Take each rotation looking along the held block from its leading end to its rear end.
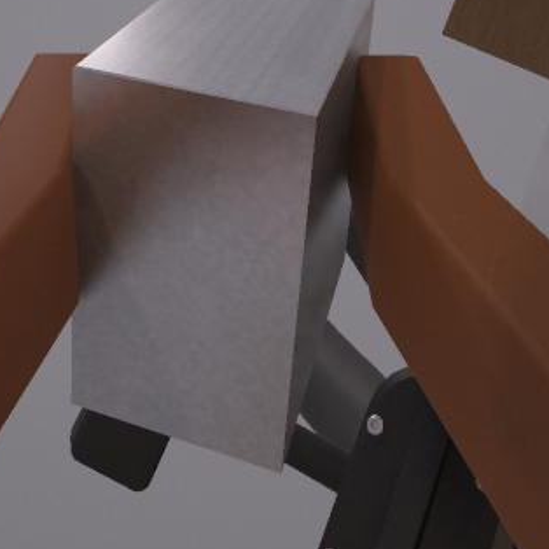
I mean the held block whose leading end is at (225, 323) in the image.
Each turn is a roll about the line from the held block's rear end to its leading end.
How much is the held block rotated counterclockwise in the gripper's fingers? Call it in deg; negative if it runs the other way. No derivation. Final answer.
+18
